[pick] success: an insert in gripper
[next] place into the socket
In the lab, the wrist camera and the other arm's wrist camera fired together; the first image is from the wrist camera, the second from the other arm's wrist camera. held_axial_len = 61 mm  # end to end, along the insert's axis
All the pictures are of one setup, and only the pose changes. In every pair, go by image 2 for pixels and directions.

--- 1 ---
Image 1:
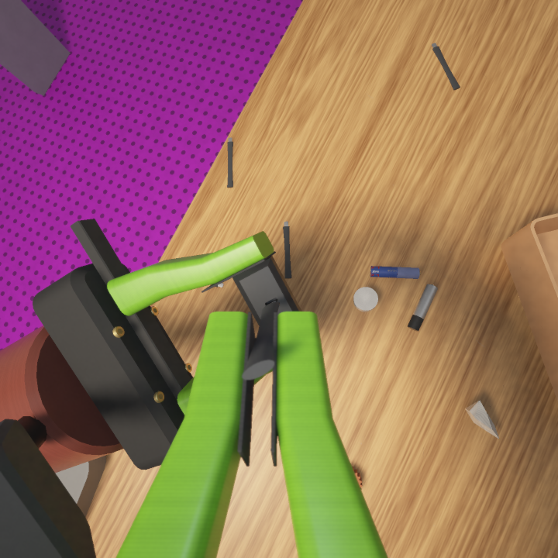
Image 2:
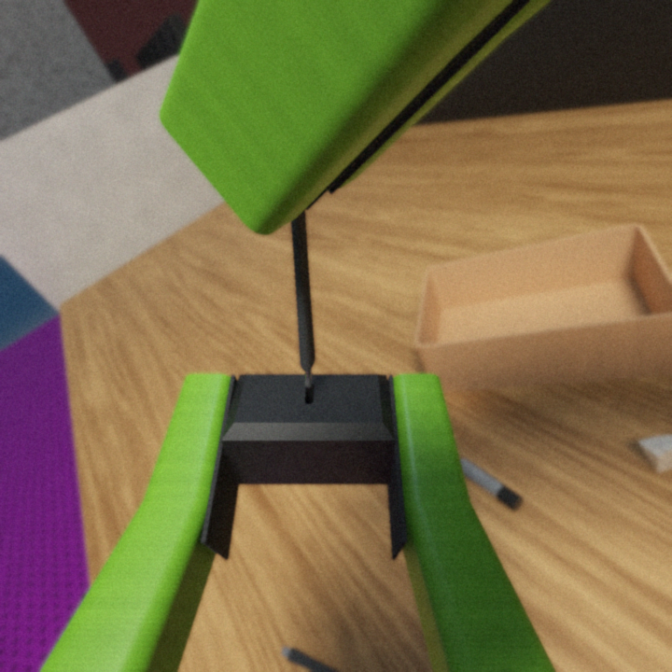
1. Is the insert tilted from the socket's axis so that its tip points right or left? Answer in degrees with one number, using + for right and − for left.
0

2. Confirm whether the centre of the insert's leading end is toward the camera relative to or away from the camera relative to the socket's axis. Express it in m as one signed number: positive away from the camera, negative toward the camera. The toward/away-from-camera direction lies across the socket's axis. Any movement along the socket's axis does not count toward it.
0.000

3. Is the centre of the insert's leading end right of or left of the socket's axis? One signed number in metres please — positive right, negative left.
0.000

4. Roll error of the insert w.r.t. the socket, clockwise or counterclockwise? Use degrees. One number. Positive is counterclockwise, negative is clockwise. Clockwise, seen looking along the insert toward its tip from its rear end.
0

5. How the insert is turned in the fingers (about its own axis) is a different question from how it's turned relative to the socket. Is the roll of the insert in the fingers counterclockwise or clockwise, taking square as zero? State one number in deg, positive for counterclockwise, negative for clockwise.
+28
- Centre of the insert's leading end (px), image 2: (309, 380)
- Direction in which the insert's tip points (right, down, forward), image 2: [0.00, 0.78, 0.63]

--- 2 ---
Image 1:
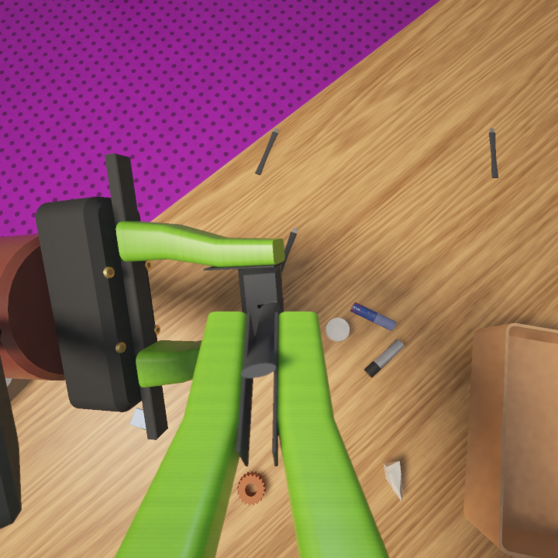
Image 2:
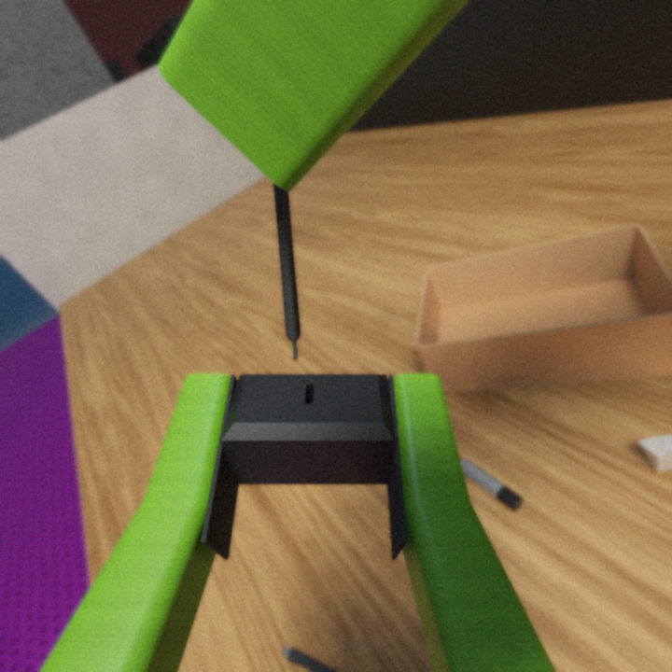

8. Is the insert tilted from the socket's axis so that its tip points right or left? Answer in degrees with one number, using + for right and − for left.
0

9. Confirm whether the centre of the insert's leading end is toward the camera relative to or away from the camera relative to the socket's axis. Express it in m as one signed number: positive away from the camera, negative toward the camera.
+0.004

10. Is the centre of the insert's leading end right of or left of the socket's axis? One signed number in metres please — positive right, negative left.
-0.002

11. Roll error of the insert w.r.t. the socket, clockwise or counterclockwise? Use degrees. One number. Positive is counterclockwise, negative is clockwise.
+9

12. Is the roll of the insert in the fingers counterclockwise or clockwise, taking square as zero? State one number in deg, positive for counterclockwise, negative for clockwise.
+13
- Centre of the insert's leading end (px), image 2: (295, 353)
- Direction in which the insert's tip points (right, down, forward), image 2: [0.00, 0.78, 0.62]
